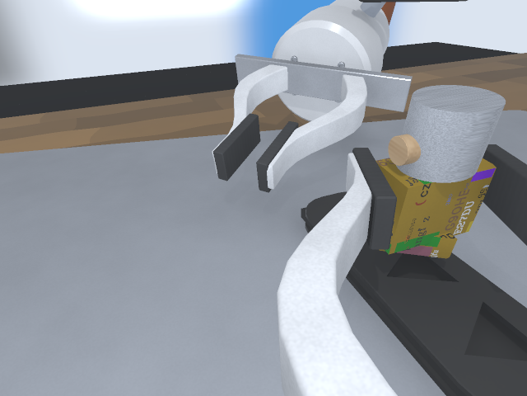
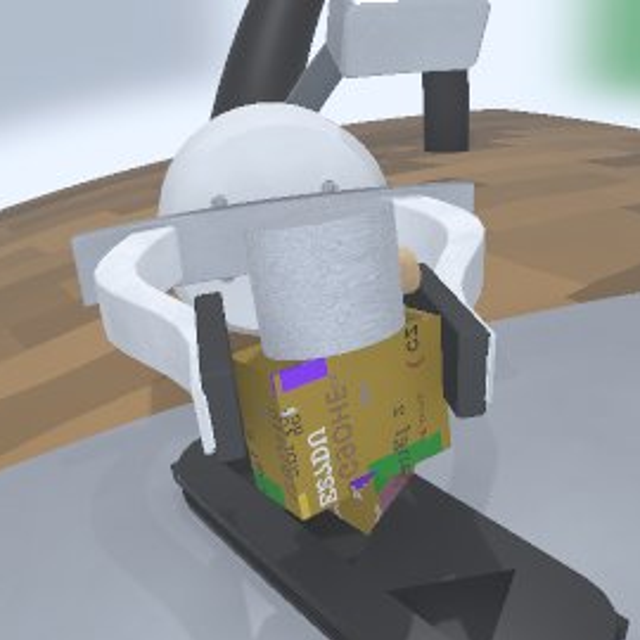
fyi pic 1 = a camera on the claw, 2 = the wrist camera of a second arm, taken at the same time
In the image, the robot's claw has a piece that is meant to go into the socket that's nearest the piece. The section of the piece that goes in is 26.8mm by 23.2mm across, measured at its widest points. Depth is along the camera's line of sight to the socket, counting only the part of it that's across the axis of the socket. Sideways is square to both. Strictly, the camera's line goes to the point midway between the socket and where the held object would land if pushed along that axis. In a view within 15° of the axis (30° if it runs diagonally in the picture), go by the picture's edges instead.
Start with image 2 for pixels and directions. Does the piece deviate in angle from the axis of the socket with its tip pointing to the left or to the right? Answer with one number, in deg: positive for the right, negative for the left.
3
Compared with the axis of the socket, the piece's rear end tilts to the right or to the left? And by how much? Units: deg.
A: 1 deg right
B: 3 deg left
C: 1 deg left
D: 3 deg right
B
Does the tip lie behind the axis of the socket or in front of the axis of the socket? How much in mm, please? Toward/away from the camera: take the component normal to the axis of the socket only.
In front, 4.1 mm
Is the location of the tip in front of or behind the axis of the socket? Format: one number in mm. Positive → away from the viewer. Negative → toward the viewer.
-4.1
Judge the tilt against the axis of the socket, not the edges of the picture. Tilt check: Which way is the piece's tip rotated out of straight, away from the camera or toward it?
The tip is rotated 5° toward the camera.
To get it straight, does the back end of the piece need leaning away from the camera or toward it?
Toward the camera
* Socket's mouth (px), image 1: (417, 265)
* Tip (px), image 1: (409, 241)
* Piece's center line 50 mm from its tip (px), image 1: (447, 128)
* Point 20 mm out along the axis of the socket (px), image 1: (428, 226)
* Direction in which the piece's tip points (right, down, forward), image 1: [0.00, 0.80, 0.60]
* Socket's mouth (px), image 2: (343, 520)
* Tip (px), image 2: (360, 497)
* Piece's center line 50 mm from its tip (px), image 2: (325, 268)
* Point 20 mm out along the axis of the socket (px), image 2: (334, 445)
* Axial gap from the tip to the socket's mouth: 8.7 mm
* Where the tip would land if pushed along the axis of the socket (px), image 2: (363, 529)
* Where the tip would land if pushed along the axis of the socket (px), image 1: (405, 258)
